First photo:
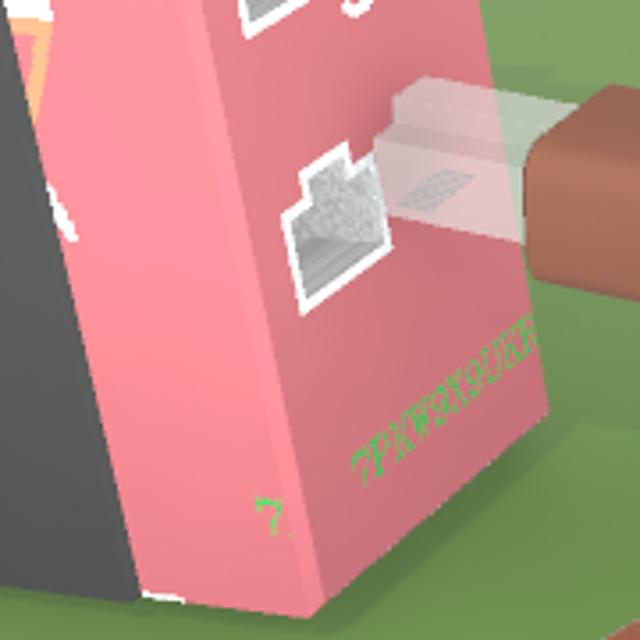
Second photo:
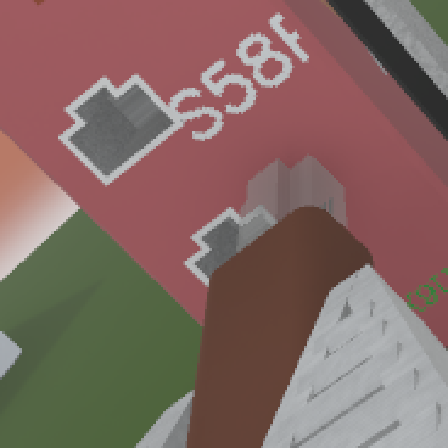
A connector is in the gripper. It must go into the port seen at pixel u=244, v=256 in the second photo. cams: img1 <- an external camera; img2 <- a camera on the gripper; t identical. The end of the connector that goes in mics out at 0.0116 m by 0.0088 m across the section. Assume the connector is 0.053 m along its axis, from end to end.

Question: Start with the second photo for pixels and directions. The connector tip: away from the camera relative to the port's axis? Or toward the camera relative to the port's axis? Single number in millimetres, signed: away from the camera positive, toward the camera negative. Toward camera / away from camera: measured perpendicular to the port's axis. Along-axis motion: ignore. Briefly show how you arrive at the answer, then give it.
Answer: The second photo: tip at (292, 196), port at (244, 256)
The first photo: tip at (409, 148), port at (337, 232)
Let g be the gap along the axis, d the offset away from the second photo's camera, and s the offset to the right in the second photo
s ≈ 4.0 mm
In the second photo it looks -8.7 mm out along the axis: 0.54 g + 0.84 d - 0.02 s = -8.7
In the first photo it looks 5.5 mm out along the axis: 0.83 g - 0.28 d + 0.49 s = 5.5
Solving: g = 0.7 mm, d = -10.7 mm
=> -10.7

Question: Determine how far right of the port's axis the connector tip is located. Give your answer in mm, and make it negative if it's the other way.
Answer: 4.0

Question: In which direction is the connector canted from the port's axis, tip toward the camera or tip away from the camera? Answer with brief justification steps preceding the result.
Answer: If it were straight, the connector would be seen about 28° from end-on
It's seen about 33° from end-on
Its back end leans 33 - 28 = 5° away from the camera, so its tip points toward the camera
=> Toward

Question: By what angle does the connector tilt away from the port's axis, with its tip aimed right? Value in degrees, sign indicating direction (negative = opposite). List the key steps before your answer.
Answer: Tip at (292, 196)
30 mm back along its center line: (290, 367)
If it were straight, that would be at (258, 342)
The difference has a component of 37.9 px right
At about 10.31 px/mm, that's 37.9 / 10.31 = 3.7 mm
Its back end leans asin(3.7 / 30) = 7° that way, so its tip points left
=> -7
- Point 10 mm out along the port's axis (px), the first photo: (442, 239)
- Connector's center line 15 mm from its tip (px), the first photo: (570, 180)
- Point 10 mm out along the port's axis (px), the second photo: (231, 300)
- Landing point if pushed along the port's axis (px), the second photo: (292, 193)
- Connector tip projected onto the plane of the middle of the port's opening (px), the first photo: (403, 148)

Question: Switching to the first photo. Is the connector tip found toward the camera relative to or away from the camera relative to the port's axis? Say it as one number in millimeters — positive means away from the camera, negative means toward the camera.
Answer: 8.9
